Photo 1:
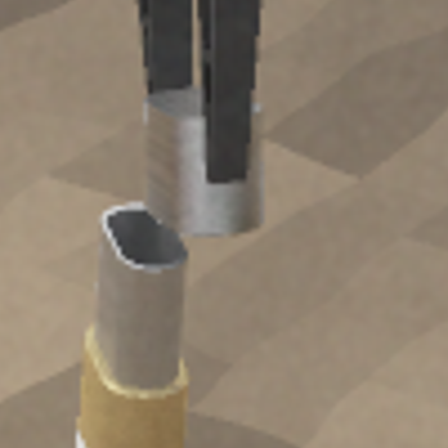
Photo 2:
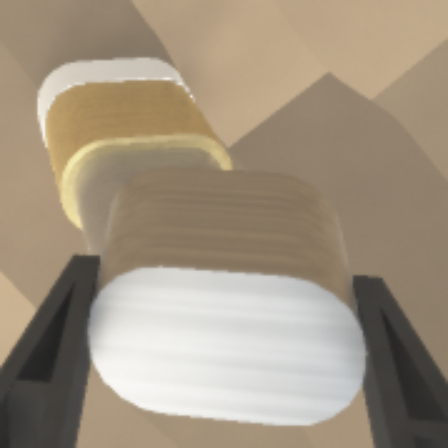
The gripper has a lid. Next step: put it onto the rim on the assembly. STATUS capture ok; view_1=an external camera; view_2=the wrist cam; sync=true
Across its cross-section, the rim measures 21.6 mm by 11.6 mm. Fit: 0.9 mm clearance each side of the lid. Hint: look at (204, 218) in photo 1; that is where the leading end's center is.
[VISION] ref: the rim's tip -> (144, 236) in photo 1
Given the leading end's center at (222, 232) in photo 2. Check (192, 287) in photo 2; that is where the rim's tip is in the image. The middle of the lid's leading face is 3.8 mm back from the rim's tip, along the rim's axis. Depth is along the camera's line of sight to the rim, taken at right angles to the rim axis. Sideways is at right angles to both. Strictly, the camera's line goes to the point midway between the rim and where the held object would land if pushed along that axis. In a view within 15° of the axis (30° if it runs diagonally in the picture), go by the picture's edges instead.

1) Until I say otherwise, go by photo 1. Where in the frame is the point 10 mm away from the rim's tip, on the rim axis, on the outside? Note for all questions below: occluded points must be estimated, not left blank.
(147, 184)

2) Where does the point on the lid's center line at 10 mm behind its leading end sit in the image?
(203, 159)

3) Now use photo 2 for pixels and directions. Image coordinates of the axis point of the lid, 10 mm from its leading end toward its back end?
(223, 285)

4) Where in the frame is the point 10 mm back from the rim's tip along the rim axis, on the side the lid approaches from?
(217, 344)

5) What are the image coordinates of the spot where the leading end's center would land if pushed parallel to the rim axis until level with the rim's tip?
(213, 213)

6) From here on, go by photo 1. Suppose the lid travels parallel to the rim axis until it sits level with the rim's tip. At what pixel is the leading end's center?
(203, 238)

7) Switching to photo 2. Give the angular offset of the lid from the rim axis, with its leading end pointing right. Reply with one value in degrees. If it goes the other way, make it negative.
15.5

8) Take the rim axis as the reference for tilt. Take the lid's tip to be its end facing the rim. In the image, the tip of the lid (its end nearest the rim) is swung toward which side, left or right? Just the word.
right

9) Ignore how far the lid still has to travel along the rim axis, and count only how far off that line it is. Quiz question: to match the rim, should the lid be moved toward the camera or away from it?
Away from it

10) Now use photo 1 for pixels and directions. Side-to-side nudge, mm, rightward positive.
-10 mm

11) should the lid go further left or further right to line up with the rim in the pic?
further left
